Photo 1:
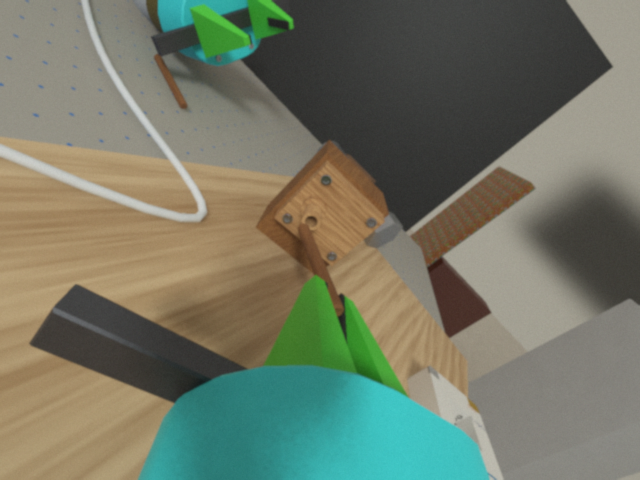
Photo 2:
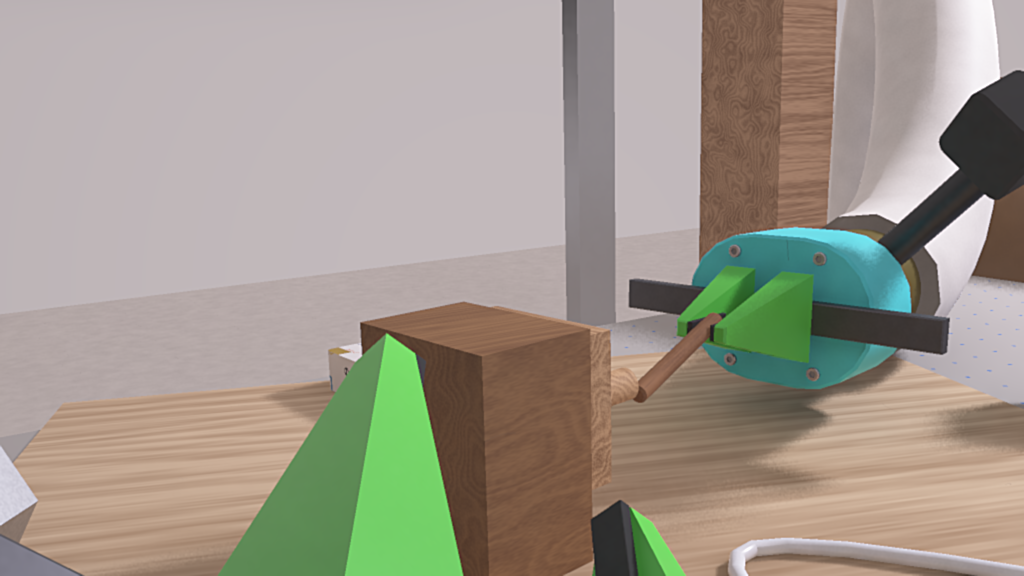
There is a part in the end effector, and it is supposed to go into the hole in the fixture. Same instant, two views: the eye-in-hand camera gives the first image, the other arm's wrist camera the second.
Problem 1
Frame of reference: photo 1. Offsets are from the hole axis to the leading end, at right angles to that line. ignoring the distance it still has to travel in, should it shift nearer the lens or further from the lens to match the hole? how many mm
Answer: nearer the lens, 3 mm
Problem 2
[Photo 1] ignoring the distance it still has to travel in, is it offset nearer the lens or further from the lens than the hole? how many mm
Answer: further from the lens, 3 mm
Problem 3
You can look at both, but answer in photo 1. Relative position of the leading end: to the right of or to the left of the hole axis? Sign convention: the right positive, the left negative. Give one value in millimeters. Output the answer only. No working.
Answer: -3
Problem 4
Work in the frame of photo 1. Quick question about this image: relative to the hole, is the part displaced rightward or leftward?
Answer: It's displaced leftward.
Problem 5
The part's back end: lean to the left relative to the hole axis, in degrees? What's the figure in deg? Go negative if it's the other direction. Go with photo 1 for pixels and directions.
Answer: -17
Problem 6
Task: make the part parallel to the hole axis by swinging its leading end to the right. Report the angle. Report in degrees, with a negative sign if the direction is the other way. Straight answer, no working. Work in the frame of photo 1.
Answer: 17
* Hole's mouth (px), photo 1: x=311, y=221
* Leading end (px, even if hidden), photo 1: x=303, y=227
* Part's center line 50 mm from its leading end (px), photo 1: x=328, y=292
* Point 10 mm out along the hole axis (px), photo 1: x=309, y=230
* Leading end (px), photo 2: x=636, y=395
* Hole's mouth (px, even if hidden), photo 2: x=625, y=383
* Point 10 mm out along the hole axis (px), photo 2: x=648, y=376
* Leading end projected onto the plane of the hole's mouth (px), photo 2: x=629, y=397
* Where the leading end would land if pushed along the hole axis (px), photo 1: x=303, y=224
